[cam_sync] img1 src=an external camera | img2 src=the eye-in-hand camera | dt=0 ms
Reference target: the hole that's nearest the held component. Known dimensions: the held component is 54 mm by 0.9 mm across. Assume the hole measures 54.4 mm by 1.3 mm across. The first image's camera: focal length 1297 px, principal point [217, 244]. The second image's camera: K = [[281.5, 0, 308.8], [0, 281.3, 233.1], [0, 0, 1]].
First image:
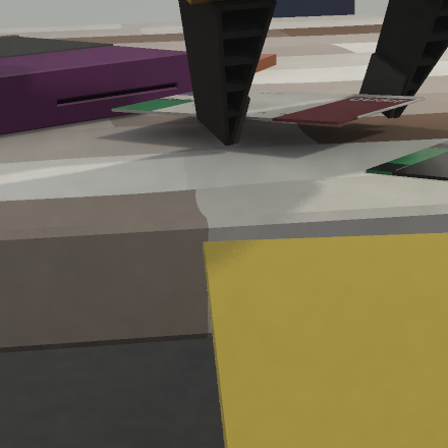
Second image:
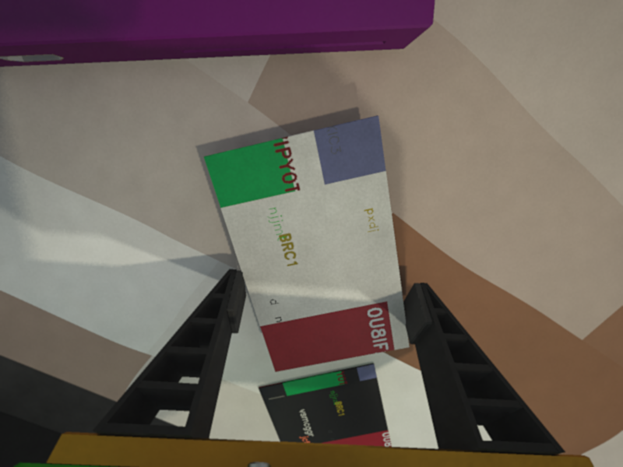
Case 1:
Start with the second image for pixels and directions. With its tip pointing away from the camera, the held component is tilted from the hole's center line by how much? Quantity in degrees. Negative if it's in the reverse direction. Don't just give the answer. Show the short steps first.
Tip at [289, 136]
50 mm back along its center line: [322, 280]
If it were straight, that would be at [298, 282]
The difference has a component of 1.9 px nearer to the camera
At about 1.39 px/mm, that's 1.9 / 1.39 = 1.4 mm
Its tail end leans asin(1.4 / 50) = 2° that way, so its tip points further from the camera
=> 2

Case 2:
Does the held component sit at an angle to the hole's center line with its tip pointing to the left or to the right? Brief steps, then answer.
Tip at [289, 136]
50 mm back along its center line: [322, 280]
If it were straight, that would be at [298, 282]
The difference has a component of 24.1 px to the right
At about 2.78 px/mm, that's 24.1 / 2.78 = 8.7 mm
Its tail end leans asin(8.7 / 50) = 10° that way, so its tip points to the left
=> left

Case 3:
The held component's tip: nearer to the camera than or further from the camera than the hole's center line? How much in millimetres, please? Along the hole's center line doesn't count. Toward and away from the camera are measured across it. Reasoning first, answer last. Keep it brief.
The second image: tip at [289, 136], hole at [283, 47]
The first image: tip at [162, 99], hole at [119, 93]
Let g be the gap along the axis, d the offset away from the second image's camera, and s the offset to the right in the second image
s ≈ 0.0 mm
In the second image it looks 22.4 mm out along the axis: 0.97 g + 0.24 d = 22.4
In the first image it looks 0.0 mm across the axis (down is positive): 0.99 d - 0.16 s = 0.0
Solving: g = 23.1 mm, d = 0.0 mm
=> 0.0 mm
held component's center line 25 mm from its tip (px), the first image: [221, 102]
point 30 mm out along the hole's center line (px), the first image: [176, 100]
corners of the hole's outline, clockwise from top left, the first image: [60, 100], [174, 83], [175, 87], [60, 104]
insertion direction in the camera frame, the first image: [-0.69, -0.16, 0.70]
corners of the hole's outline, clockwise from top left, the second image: [186, 50], [380, 42], [378, 43], [188, 52]
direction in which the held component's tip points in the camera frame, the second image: [-0.22, -0.92, -0.32]
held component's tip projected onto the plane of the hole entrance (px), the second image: [283, 47]
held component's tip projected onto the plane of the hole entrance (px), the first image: [119, 93]
